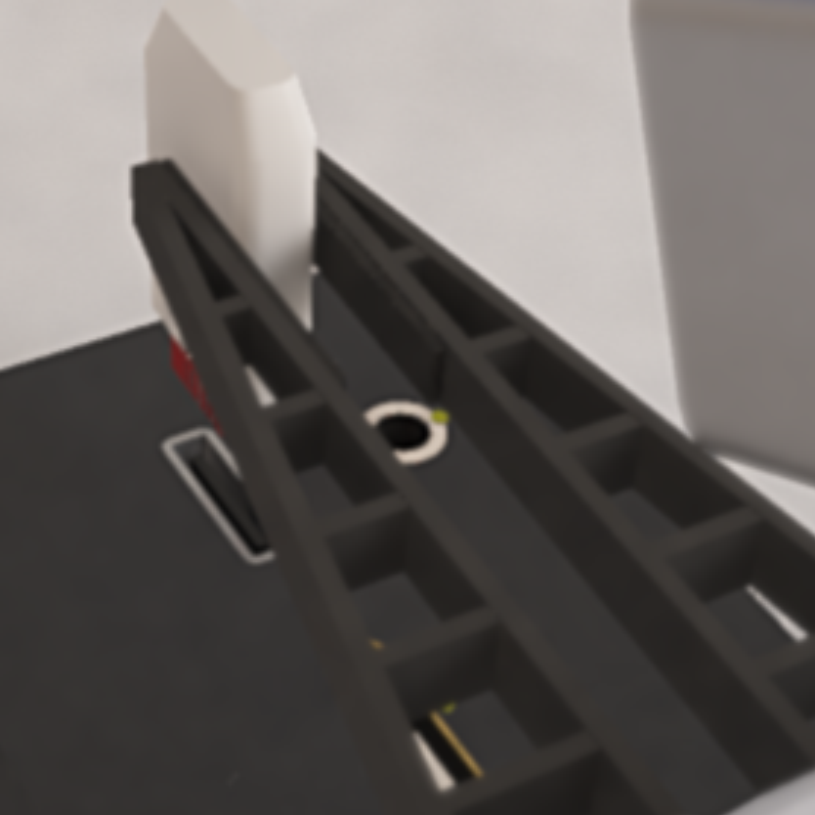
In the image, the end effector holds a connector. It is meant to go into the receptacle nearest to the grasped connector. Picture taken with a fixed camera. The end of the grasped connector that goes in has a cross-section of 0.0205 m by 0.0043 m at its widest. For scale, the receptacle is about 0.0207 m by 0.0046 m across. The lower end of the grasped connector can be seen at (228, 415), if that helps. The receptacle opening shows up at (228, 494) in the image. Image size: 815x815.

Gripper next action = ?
It's lined up and straight, so guide it straight in.
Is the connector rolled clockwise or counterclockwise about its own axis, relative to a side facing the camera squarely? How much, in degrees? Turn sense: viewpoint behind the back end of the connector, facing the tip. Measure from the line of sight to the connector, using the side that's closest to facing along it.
counterclockwise, 25°
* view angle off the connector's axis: 48°
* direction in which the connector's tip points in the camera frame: [-0.12, 0.76, 0.64]
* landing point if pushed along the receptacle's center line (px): (228, 494)
